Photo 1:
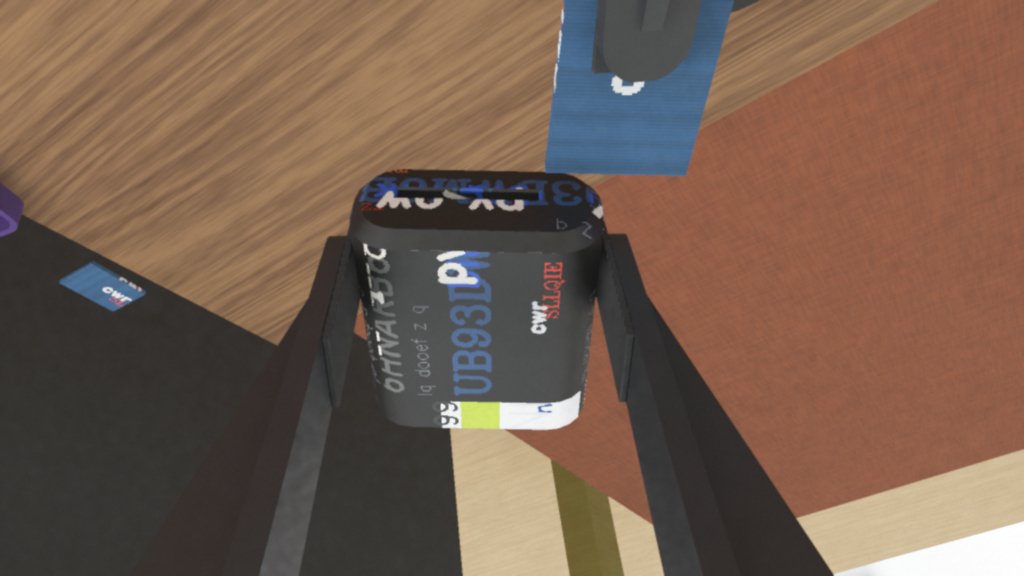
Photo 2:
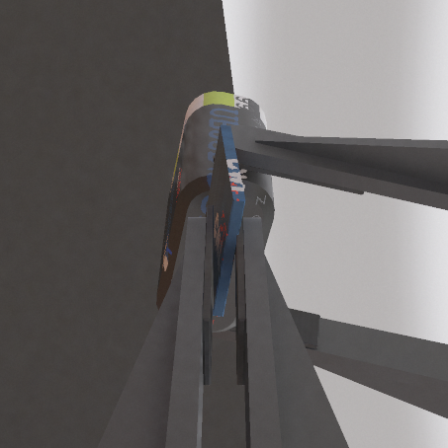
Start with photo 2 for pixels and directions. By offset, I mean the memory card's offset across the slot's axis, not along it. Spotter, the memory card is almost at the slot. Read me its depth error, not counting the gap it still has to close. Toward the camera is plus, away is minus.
+25.0 mm
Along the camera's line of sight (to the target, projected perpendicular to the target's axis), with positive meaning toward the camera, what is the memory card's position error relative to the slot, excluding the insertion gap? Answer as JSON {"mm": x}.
{"mm": 25.0}
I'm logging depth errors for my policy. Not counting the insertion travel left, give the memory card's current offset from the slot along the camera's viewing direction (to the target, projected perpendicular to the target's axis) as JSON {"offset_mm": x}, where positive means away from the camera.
{"offset_mm": -25.0}
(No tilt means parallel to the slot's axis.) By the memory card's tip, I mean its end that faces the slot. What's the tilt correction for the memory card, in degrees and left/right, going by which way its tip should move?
4° right
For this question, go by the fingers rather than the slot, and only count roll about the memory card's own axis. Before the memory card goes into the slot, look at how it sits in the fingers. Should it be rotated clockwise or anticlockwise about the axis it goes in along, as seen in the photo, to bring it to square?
It should be rotated anticlockwise.
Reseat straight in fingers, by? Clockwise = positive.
-9°
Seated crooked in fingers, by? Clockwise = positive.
+9°
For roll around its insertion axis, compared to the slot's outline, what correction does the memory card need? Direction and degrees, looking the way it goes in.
Clockwise 3°
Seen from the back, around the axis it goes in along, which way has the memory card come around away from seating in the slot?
Counterclockwise
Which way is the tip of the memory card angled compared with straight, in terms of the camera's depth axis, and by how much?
Away from the camera, 2°
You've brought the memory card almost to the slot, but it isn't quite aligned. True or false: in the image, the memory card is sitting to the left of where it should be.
False
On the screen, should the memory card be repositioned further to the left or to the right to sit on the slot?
It should be repositioned further to the left.
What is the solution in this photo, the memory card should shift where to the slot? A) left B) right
A
